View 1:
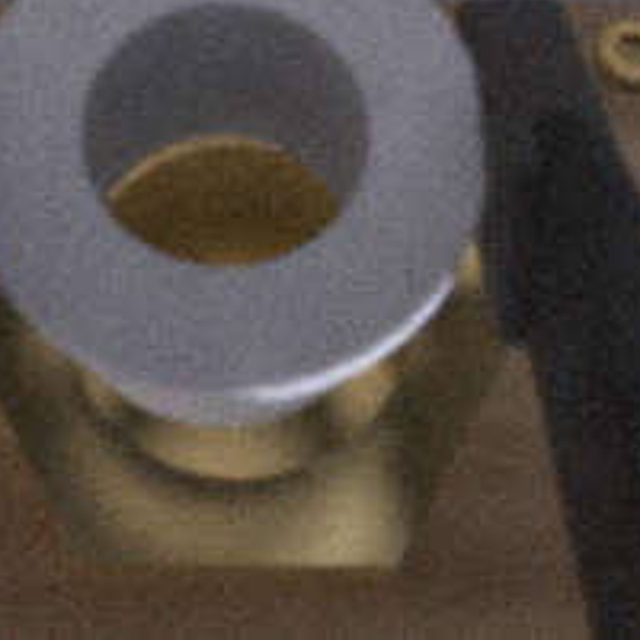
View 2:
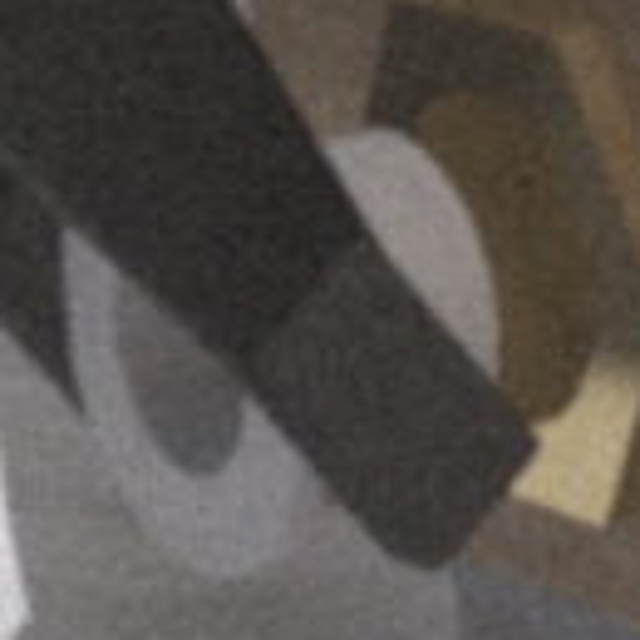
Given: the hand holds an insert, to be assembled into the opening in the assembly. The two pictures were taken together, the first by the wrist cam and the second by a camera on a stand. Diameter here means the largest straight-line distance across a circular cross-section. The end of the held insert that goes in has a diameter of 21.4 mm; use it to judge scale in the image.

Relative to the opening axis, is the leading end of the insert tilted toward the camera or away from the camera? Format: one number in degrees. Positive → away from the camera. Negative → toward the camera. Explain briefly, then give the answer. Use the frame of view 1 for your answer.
If it were straight, the insert would be seen about 24° from end-on
It's seen about 22° from end-on
Its back end leans 24 - 22 = 2° toward the camera, so its leading end points away from the camera
=> 2
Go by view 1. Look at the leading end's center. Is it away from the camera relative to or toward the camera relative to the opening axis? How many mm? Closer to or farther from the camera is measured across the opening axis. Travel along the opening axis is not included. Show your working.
View 1: leading end at (222, 252), opening at (238, 302)
View 2: leading end at (405, 291), opening at (496, 259)
Let g be the gap along the axis, d the offset away from view 1's camera, and s the offset to the right in view 1
s ≈ -1.0 mm
In view 1 it looks 3.0 mm out along the axis: 0.38 g + 0.93 d + 0.01 s = 3.0
In view 2 it looks 6.3 mm out along the axis: 0.85 g + 0.18 d + 0.49 s = 6.3
Solving: g = 8.0 mm, d = 0.0 mm
=> 0.0 mm
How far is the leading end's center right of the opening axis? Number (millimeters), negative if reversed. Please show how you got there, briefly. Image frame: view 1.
Leading end at (222, 252), opening at (238, 302)
Gap along the axis ≈ 7.9 mm
Pushed straight in, it lands at (222, 302)
Its miss has a component of 15.7 px left
Scale that way ≈ 15.24 px/mm
Offset = 15.7 / 15.24 = 1.0 mm
=> -1.0
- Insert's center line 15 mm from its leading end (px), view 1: (224, 146)
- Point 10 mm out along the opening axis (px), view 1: (239, 238)
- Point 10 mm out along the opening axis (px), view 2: (370, 297)
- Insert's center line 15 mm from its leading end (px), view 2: (207, 346)
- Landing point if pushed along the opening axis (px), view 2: (505, 261)
